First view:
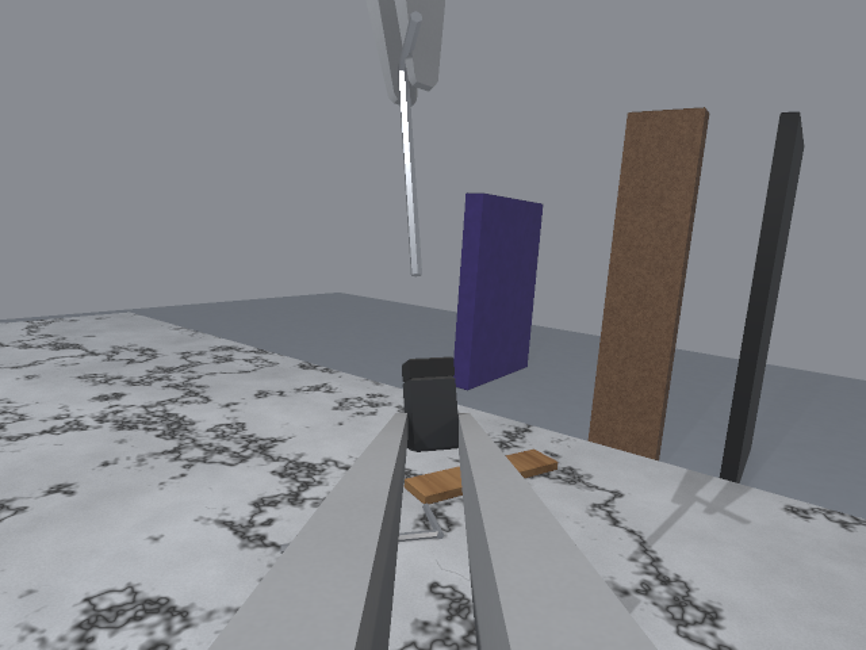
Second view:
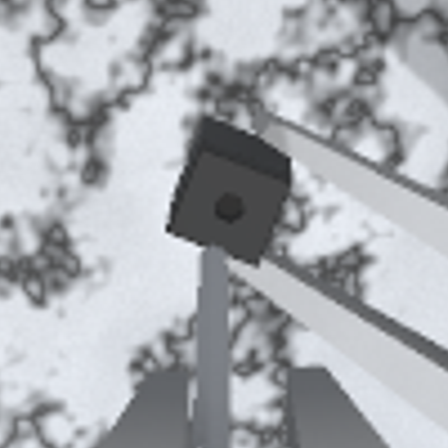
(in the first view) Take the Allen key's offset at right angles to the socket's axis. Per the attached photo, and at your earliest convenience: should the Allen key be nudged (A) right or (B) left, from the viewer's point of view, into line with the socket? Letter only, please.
A
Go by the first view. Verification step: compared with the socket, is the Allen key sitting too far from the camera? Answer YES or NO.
YES
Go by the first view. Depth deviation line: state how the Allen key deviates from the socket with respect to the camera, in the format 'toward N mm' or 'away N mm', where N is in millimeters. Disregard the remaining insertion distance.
away 1.1 mm
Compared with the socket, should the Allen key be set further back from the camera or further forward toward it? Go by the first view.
Further forward
